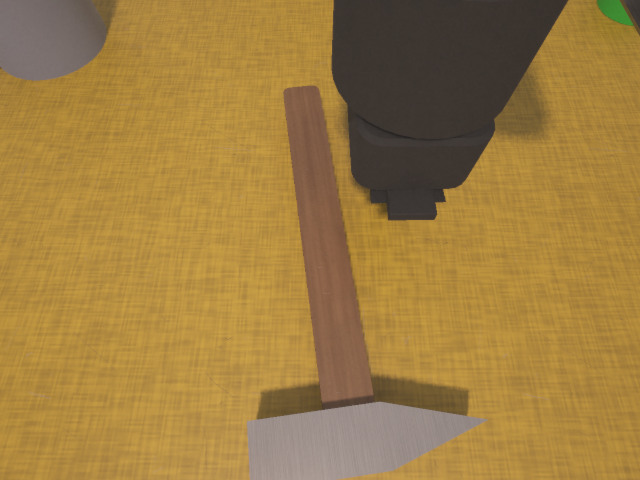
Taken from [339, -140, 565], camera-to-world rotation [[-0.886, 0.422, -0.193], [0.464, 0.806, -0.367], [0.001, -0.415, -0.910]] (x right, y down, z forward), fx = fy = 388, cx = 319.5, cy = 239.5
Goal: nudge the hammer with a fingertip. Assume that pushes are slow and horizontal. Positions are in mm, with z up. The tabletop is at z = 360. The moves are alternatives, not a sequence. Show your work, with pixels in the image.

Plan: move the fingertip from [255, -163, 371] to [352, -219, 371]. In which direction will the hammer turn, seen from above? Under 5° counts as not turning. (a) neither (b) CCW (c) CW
Center of mass: [341, 409]
Path: [441, 290] to [228, 281]
Looking along the push, its line passes 59 mm right of the center of mass.
Pushing on the right turns it counterclockwise.
Answer: b

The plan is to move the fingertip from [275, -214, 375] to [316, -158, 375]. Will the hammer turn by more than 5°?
Center of mass: [341, 409]
Path: [361, 225] to [345, 353]
Looking along the push, its line passes 2 mm right of the center of mass.
The fingertip meets that side 74° from head-on, so it slides along it, and the force ends up right of the center of mass.
That turns it counterclockwise.
Answer: Yes.

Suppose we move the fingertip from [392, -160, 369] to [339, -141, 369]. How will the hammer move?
Center of mass: [341, 409]
Path: [195, 431] to [318, 413]
The line of the push goes through the center of mass.
That leaves almost no lever to turn it.
Answer: It slides along with almost no turn.

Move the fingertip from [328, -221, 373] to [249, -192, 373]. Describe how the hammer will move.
Center of mass: [341, 409]
Path: [266, 258] to [421, 239]
Looking along the push, its line passes 78 mm left of the center of mass.
Pushing on the left turns it clockwise.
Answer: It slides, and turns clockwise by about 45° (seen from above).

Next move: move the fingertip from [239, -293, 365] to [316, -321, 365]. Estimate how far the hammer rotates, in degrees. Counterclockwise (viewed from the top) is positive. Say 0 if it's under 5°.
Center of mass: [341, 409]
Path: [345, 115] to [222, 128]
Looking along the push, its line passes 177 mm right of the center of mass.
Pushing on the right turns it counterclockwise.
Answer: 24

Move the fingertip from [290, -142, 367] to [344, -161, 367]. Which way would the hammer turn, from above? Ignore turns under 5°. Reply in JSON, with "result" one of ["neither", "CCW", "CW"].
Center of mass: [341, 409]
Path: [404, 360] to [290, 379]
Looking along the push, its line passes 17 mm right of the center of mass.
Pushing on the right turns it counterclockwise.
Answer: {"result": "CCW"}
